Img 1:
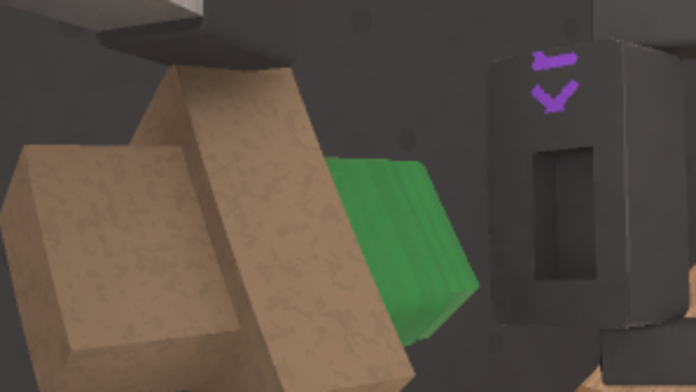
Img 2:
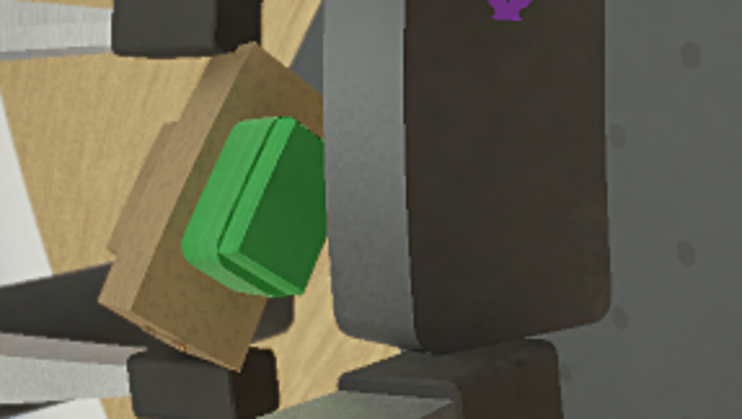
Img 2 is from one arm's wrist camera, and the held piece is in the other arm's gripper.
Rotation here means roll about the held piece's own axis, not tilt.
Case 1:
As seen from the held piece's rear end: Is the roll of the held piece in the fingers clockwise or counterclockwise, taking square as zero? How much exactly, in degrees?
32° counterclockwise
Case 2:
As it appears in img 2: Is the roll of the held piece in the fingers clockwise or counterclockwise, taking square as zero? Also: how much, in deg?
32° clockwise
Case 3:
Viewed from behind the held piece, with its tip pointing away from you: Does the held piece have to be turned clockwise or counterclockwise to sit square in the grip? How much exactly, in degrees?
32° clockwise
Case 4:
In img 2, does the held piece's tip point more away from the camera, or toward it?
toward
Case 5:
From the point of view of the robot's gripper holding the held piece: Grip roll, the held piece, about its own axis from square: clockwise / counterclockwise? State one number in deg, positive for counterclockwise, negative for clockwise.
+32
